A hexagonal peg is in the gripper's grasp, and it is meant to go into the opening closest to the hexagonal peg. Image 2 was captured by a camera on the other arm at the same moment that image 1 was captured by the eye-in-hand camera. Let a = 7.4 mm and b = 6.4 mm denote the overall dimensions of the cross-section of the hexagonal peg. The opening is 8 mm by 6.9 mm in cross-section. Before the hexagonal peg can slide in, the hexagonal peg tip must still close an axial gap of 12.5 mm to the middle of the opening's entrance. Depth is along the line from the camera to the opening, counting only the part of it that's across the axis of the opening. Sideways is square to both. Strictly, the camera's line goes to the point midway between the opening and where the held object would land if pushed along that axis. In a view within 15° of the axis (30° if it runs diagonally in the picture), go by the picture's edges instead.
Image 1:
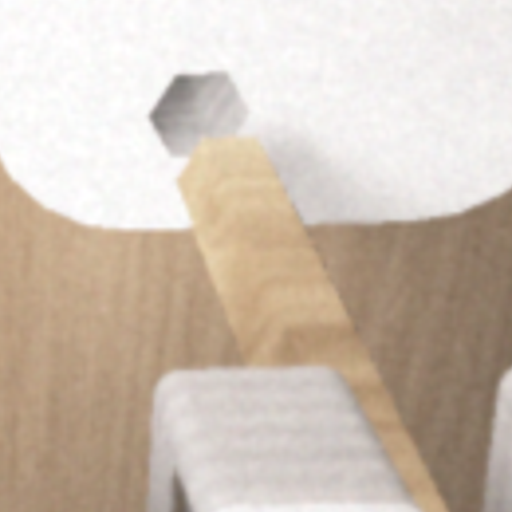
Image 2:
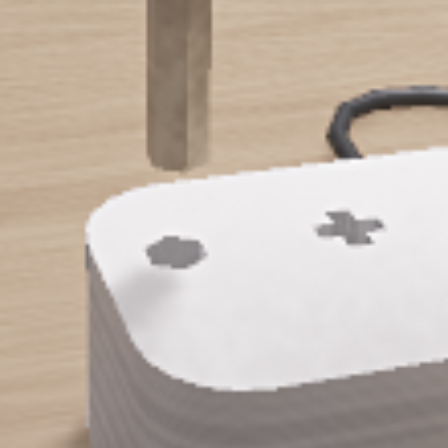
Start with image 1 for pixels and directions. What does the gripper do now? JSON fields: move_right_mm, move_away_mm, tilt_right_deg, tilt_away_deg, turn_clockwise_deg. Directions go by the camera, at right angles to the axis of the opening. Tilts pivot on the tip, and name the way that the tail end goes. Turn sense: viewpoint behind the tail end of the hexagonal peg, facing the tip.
{"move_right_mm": 0.1, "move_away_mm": 0.0, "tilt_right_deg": 0, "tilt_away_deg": 0, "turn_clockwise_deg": 0}
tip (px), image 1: (226, 178)
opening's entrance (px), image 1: (198, 114)
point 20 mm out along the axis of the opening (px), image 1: (247, 221)
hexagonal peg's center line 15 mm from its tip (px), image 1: (267, 269)
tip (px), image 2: (177, 158)
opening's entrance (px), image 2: (176, 252)
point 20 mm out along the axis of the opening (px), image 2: (178, 99)
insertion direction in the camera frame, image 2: [-0.04, 0.90, 0.44]
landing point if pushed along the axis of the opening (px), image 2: (175, 252)
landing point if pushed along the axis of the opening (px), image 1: (197, 115)
